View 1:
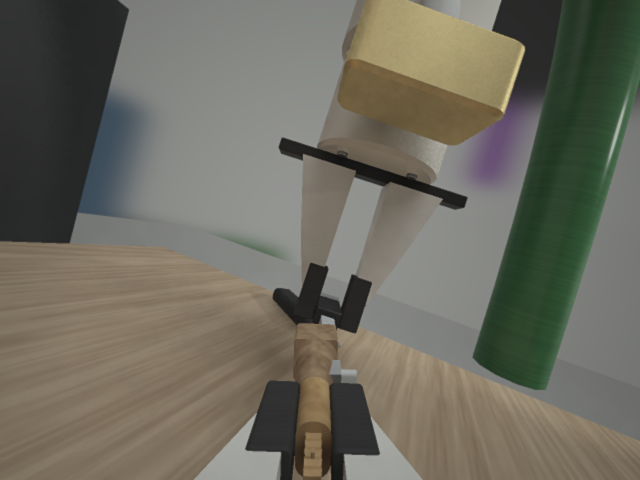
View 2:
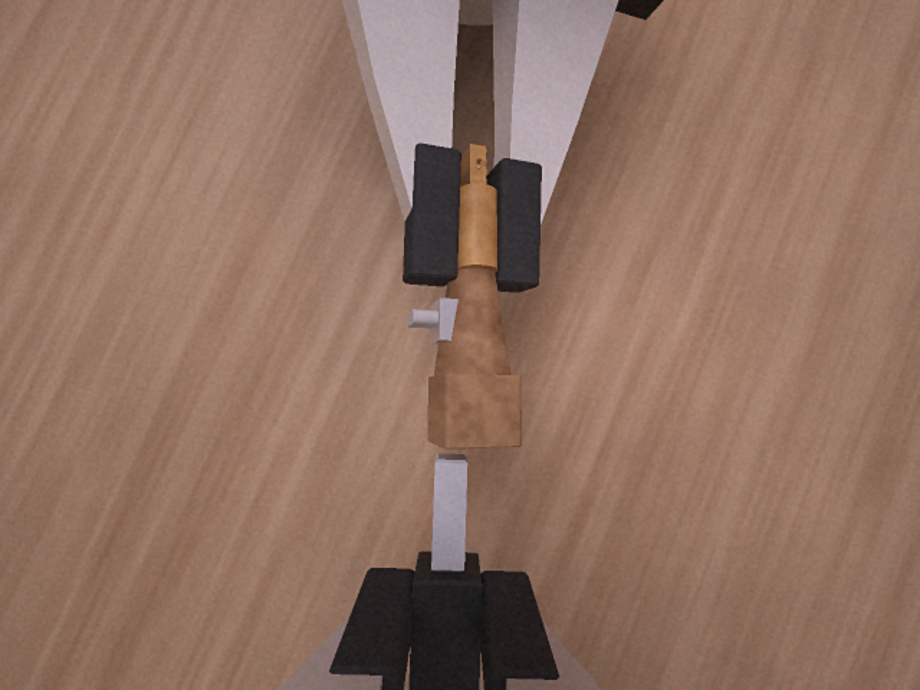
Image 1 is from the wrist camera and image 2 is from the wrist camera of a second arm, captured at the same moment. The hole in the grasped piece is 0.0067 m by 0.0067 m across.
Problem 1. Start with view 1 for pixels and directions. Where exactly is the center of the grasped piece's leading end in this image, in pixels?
[316, 341]

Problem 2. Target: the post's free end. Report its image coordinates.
[326, 339]

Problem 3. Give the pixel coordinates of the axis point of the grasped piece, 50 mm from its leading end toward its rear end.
[313, 444]

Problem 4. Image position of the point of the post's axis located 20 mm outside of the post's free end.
[328, 362]

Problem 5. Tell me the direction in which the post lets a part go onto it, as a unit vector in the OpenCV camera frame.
[0.00, -0.03, 1.00]

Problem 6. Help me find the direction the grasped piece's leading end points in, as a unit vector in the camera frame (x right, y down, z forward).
[0.00, -0.12, 0.99]

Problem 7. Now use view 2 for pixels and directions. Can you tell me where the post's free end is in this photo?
[451, 456]

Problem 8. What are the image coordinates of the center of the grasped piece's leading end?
[472, 444]

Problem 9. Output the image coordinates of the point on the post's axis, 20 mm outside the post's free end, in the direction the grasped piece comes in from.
[454, 354]

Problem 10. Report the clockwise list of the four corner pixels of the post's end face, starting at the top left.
[438, 453], [464, 454], [464, 460], [437, 459]

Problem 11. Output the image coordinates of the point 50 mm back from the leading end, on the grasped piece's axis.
[471, 206]

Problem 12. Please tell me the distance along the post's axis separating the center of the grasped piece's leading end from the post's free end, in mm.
2.3 mm

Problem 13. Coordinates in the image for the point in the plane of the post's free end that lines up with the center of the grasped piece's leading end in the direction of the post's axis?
[472, 455]

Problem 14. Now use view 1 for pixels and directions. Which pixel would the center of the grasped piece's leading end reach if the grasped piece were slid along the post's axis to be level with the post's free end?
[316, 339]

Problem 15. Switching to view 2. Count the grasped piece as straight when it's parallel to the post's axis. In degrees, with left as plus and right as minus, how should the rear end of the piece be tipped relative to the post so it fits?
-2°

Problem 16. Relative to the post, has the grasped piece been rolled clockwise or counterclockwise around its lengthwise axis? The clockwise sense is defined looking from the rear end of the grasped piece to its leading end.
counterclockwise

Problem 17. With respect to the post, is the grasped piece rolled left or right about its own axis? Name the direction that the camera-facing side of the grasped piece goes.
right

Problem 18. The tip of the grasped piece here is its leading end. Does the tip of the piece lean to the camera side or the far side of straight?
It leans to the camera side, by 5°.

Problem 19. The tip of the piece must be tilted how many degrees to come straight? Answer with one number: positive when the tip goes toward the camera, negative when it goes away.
-5°

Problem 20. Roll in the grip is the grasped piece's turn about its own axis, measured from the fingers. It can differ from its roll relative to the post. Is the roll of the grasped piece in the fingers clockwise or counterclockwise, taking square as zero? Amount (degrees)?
0°

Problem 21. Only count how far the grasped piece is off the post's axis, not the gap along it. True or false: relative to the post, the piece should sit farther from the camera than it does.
False

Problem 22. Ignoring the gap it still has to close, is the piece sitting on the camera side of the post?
No
